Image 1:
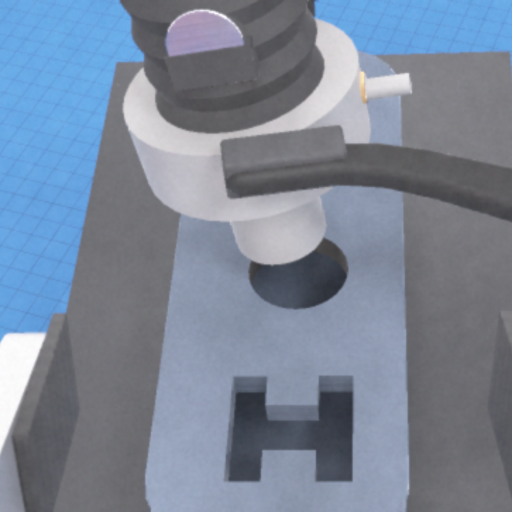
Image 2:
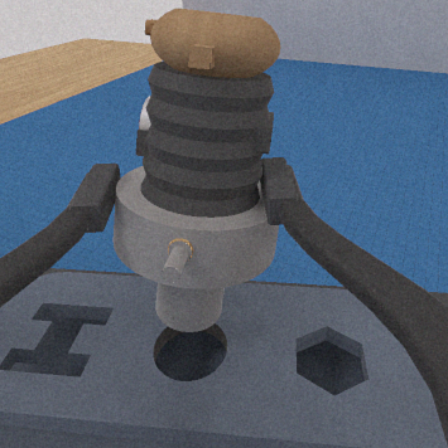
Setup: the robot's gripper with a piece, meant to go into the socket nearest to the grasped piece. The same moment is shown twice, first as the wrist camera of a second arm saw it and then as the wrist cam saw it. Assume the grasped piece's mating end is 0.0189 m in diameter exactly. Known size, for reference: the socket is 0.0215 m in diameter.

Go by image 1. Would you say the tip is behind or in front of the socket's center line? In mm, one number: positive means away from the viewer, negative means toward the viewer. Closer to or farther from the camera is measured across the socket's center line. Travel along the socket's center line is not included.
-0.1
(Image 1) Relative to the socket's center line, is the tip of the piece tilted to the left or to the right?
Right
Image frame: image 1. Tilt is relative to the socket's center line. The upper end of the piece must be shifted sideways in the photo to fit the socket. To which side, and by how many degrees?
Right, 7°
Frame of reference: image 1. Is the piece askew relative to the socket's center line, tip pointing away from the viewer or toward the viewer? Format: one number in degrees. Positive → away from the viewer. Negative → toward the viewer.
-8
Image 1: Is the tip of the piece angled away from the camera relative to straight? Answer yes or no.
no
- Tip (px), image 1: x=282, y=235
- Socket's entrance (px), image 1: x=298, y=270
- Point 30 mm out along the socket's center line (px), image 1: x=288, y=168
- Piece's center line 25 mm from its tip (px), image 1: x=254, y=136
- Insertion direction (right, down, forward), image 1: [0.07, 0.57, 0.82]
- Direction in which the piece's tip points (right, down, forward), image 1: [0.20, 0.65, 0.73]
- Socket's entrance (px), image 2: x=190, y=346
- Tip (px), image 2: x=188, y=309
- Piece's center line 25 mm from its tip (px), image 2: x=196, y=230
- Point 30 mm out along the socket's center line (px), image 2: x=184, y=263
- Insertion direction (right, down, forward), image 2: [0.02, 0.93, 0.36]
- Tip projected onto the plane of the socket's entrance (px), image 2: x=191, y=339
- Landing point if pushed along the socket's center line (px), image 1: x=286, y=271
